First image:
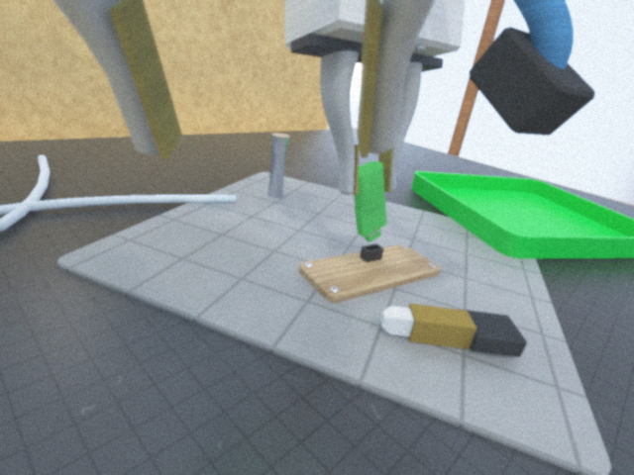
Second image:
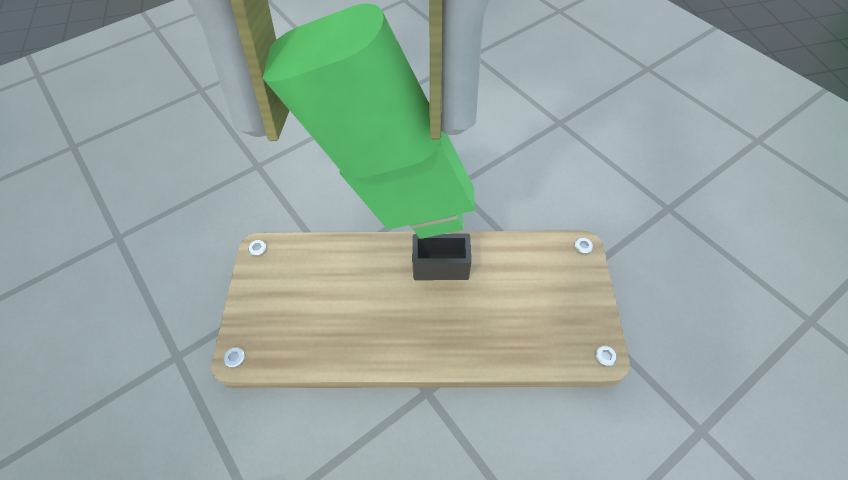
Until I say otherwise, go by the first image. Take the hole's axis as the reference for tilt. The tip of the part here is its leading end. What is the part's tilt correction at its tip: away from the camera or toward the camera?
The tip needs 16° toward the camera.

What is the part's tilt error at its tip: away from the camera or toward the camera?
The tip is off by 16° away from the camera.

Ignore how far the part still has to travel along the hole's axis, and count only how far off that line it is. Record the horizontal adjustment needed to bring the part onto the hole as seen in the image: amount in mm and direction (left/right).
1 mm right

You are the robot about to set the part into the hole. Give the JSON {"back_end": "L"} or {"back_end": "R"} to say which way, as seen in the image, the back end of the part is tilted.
{"back_end": "L"}

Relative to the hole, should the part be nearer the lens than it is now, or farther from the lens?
Nearer
